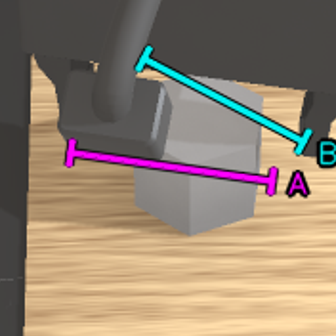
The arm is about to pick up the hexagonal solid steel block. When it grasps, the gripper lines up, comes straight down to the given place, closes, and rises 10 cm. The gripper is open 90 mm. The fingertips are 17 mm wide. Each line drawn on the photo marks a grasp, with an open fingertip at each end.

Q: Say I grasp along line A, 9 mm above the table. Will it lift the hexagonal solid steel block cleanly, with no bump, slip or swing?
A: Yes.
